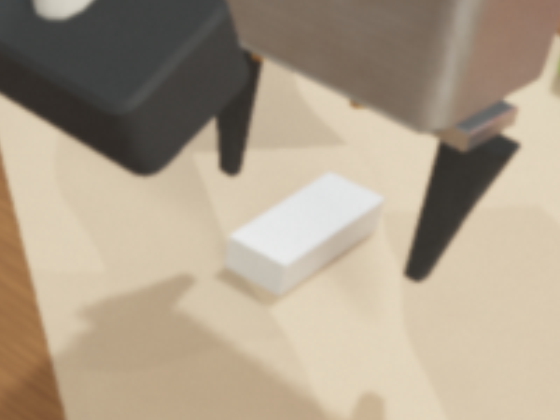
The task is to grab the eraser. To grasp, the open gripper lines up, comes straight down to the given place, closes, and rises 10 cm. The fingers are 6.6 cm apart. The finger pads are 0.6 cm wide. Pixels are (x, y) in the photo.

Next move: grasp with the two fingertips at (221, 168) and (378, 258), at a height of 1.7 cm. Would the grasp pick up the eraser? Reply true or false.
false
